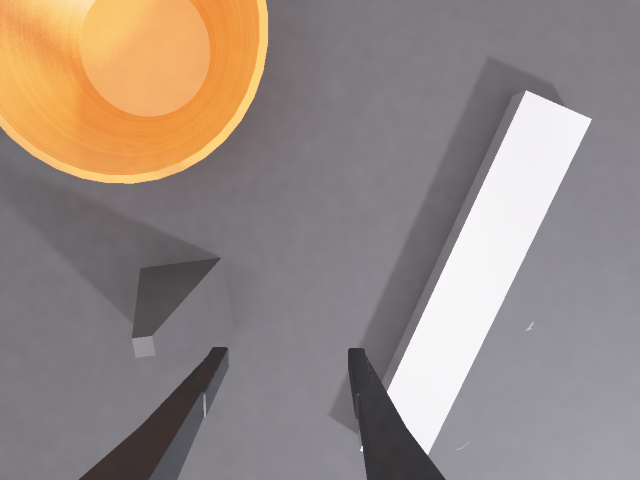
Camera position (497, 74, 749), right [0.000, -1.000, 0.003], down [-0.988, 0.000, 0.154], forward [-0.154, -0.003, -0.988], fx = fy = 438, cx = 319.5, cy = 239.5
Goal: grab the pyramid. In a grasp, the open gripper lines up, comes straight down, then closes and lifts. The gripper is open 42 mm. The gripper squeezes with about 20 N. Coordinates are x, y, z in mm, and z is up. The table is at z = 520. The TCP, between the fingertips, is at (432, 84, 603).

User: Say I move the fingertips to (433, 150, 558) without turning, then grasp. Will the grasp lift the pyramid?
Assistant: Yes

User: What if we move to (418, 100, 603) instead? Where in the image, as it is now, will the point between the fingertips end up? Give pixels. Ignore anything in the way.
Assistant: (245, 394)

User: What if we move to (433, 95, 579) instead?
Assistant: (267, 330)

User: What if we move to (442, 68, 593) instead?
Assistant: (334, 320)

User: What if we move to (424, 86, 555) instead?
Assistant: (293, 331)
